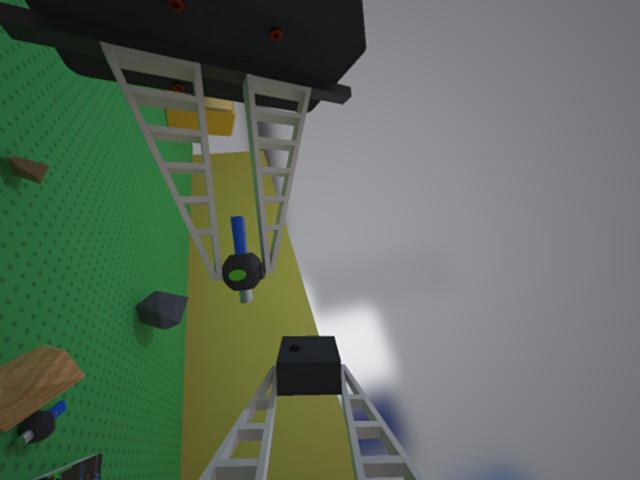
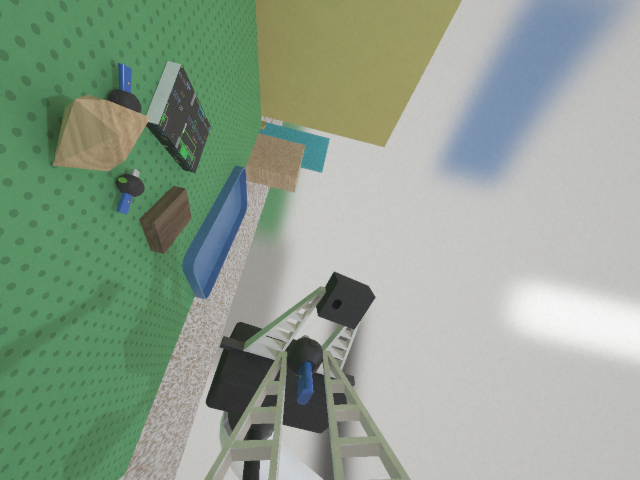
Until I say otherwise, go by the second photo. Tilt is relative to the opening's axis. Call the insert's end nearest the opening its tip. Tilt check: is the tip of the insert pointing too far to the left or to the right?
right
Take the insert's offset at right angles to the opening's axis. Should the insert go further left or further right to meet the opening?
right
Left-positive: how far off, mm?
24 mm
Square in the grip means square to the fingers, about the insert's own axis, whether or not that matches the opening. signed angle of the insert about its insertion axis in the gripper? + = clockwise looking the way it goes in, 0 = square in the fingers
+26°
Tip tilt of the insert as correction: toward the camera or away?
As correction, the tip should be tilted 4° toward the camera.
